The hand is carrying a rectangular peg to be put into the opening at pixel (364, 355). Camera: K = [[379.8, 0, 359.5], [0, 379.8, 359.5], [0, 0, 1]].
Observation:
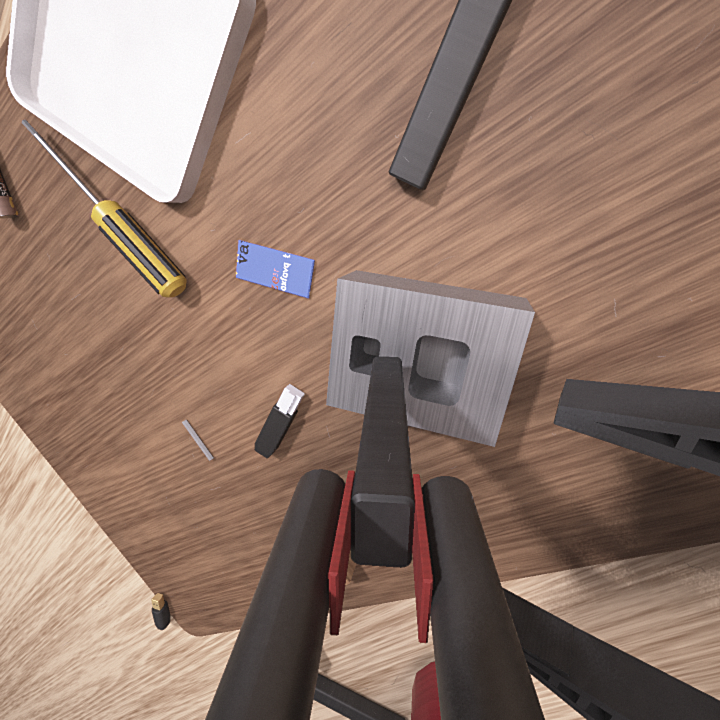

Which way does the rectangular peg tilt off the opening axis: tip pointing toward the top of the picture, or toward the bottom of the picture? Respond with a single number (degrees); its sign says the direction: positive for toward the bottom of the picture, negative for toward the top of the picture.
+4

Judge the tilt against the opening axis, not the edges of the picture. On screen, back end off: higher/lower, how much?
Higher, 4°

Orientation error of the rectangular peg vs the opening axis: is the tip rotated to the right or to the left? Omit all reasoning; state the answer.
Left

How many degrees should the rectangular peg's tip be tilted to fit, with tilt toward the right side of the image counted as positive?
12°

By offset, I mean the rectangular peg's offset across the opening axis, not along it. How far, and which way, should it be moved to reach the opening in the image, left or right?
14 mm left

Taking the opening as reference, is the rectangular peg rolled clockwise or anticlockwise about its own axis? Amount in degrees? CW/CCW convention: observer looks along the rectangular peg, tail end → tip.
7 deg anticlockwise

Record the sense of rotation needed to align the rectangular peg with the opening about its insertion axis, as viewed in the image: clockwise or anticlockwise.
clockwise

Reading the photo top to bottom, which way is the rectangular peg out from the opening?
Toward the bottom

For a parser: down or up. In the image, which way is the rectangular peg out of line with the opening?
down

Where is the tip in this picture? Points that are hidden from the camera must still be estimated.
(386, 374)

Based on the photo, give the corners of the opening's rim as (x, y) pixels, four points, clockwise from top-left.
(352, 334), (381, 340), (376, 376), (348, 370)

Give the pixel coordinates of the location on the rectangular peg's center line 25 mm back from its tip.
(386, 395)

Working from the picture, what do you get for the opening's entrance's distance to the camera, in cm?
18.7 cm

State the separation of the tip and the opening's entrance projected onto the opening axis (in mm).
13

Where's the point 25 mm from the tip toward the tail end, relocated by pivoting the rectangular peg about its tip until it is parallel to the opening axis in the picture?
(373, 398)

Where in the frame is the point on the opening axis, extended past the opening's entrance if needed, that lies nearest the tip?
(357, 364)

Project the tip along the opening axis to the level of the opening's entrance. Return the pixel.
(392, 365)
